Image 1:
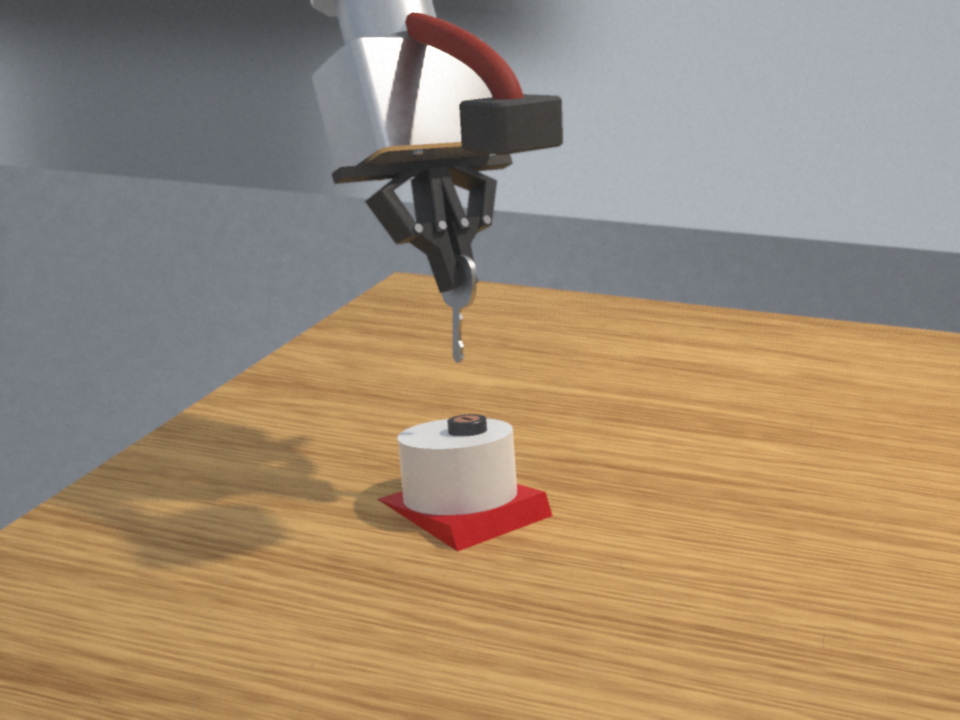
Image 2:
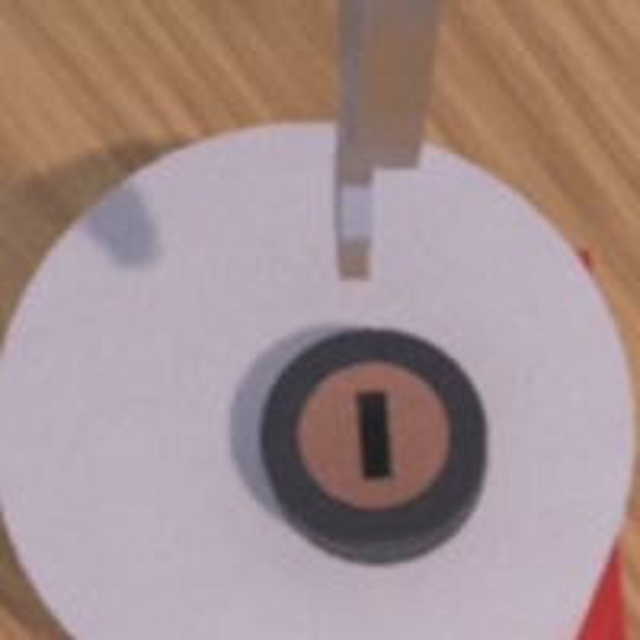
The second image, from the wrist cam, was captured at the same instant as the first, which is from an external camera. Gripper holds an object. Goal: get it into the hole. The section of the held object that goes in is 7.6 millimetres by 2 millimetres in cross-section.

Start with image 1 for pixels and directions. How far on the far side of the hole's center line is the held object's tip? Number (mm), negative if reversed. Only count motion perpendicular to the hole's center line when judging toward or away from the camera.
+2.7

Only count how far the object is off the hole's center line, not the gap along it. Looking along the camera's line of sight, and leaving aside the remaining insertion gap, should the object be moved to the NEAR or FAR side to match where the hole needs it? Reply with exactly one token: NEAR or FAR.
NEAR

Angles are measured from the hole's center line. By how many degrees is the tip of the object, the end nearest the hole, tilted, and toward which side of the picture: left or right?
4.4° to the left

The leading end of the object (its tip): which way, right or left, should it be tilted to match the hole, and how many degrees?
Right, 4.4°

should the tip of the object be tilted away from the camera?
yes

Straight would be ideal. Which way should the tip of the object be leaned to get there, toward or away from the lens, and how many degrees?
Away from the lens, 3.1°
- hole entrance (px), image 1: (466,418)
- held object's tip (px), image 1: (458,362)
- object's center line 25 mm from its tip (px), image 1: (458,315)
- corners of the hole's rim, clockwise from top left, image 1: (459,418), (463,417), (473,419), (469,420)
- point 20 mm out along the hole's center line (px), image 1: (463,382)
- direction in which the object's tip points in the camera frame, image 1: [0.00, 0.99, 0.13]
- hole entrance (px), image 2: (374,435)
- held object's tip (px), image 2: (350,250)
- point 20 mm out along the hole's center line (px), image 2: (360,349)
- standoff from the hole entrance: 30.0 mm
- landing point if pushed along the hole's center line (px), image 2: (372,400)
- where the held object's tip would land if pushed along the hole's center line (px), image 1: (462,417)
